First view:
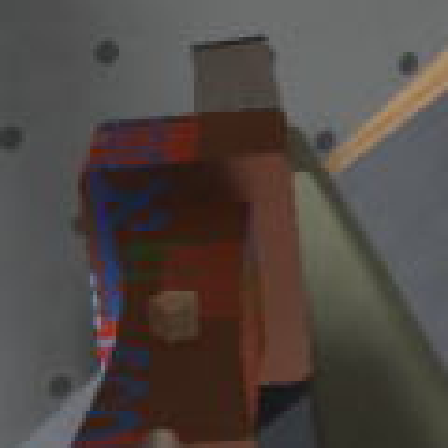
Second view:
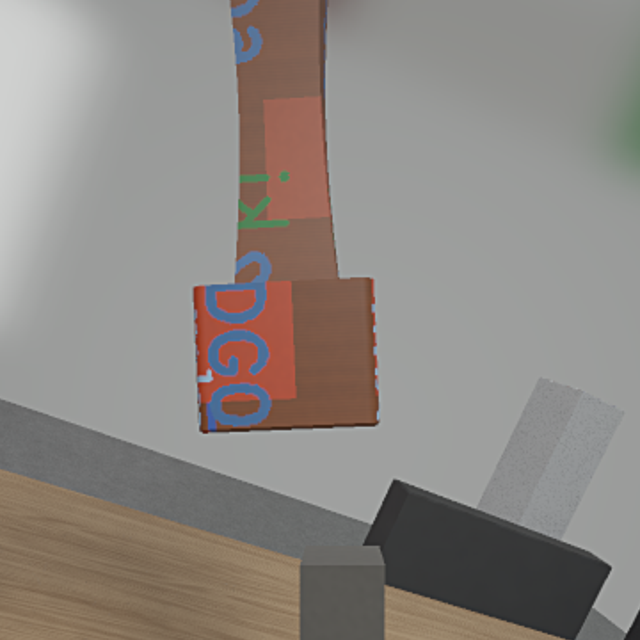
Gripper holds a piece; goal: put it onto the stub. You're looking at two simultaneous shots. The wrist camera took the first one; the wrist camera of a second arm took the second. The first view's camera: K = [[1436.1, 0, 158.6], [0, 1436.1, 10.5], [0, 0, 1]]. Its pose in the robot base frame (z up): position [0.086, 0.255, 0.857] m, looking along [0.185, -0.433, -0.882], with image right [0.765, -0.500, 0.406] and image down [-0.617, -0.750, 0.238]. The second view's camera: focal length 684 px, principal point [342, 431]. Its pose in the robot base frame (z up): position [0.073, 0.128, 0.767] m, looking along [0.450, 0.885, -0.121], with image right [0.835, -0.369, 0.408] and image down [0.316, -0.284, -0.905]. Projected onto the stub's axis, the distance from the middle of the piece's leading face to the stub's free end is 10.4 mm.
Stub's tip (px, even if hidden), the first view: [262, 278]
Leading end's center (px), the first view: [200, 217]
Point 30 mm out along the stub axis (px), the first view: [285, 442]
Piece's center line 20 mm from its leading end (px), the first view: [192, 318]
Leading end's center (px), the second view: [298, 429]
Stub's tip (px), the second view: [342, 554]
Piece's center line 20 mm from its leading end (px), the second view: [289, 224]
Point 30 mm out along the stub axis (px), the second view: [342, 192]
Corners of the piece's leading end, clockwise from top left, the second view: [196, 433], [236, 431], [377, 425], [380, 426]
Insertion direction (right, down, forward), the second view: [0.00, 1.00, 0.01]
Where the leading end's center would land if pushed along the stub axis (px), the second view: [298, 535]
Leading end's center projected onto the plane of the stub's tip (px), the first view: [199, 177]
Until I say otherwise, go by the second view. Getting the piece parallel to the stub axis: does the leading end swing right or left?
Left
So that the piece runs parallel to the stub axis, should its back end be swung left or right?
Right
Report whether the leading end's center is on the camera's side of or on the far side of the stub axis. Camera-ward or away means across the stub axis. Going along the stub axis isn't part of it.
Far side
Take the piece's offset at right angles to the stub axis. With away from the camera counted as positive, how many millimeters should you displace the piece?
-10 mm
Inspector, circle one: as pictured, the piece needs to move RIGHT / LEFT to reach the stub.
Right
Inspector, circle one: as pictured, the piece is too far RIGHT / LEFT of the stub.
Left
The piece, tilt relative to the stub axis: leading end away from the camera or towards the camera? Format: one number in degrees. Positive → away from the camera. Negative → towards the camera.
0
